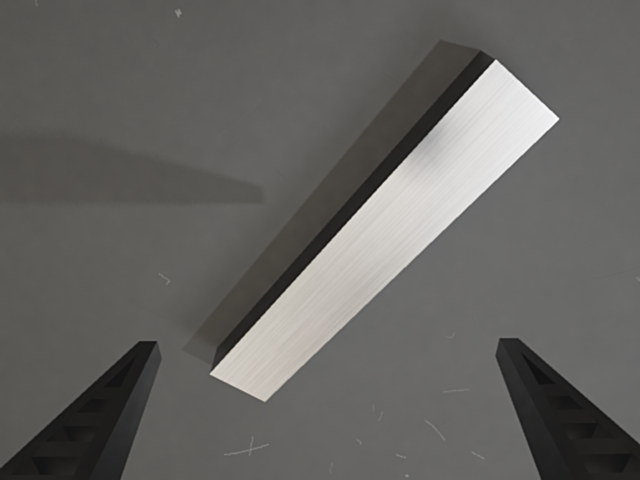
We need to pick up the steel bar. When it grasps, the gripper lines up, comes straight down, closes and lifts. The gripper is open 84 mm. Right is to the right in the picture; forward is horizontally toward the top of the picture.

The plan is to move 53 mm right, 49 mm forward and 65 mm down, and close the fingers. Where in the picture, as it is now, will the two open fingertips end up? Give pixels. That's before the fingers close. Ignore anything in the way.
(361, 86) and (633, 81)

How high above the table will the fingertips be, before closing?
7 mm

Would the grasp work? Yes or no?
No
